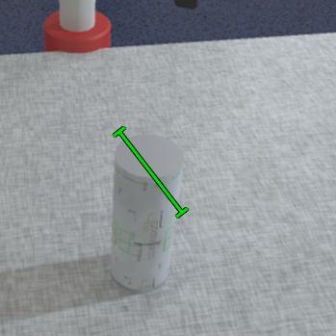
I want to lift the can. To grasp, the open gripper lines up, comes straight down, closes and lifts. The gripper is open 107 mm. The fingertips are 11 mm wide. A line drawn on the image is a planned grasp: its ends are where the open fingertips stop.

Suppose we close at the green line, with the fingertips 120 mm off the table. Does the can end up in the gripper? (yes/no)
yes
